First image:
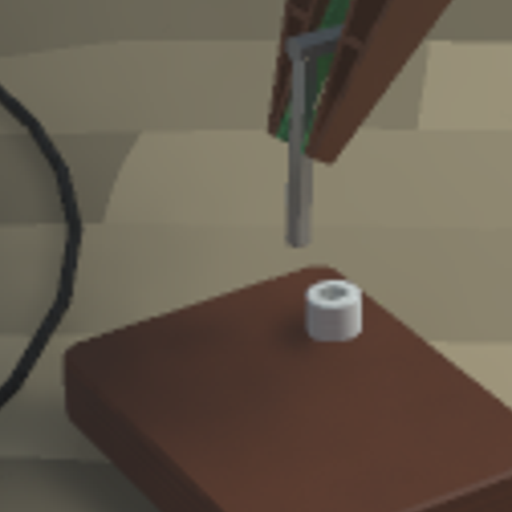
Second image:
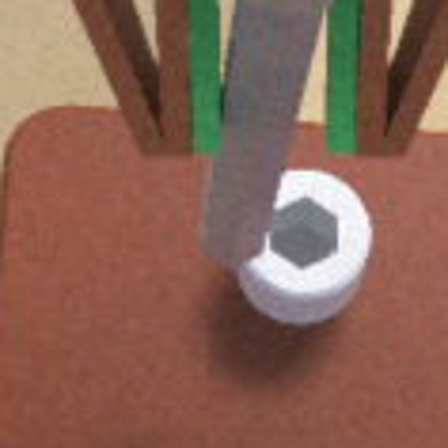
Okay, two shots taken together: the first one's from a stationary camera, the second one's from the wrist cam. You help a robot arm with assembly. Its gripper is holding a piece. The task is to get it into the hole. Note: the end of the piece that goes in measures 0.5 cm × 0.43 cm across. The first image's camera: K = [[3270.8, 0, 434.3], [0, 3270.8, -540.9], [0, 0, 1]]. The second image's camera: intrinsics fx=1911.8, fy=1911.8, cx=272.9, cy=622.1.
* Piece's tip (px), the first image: [297, 242]
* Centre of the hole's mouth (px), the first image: [332, 292]
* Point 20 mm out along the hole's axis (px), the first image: [327, 190]
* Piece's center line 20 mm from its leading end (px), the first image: [301, 140]
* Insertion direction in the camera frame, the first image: [0.04, 0.97, 0.25]
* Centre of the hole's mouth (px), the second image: [304, 232]
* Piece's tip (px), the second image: [231, 238]
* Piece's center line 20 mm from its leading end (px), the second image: [258, 106]
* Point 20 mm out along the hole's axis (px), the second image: [320, 129]
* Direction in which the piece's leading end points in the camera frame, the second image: [-0.10, 0.18, 0.98]
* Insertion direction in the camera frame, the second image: [-0.04, 0.12, 0.99]
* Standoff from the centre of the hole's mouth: 8.8 mm
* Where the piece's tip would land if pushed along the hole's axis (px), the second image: [229, 277]
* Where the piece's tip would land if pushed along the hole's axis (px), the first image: [300, 287]

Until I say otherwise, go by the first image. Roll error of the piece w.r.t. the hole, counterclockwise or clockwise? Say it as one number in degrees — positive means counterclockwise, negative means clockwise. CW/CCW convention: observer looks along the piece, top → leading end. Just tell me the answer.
3

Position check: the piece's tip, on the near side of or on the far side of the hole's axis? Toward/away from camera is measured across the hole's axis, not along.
Far side

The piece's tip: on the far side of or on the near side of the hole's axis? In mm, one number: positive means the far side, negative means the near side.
2.9

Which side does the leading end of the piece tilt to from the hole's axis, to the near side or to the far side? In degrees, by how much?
1 degree to the far side

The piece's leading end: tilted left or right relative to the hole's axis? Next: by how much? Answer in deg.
5 degrees left

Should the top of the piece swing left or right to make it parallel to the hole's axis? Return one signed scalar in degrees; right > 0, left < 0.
-5

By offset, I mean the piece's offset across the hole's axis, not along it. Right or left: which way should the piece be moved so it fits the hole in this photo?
right

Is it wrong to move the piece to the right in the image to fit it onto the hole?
No

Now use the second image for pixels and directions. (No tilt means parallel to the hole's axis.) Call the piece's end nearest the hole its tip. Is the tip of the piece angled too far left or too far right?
Too far left
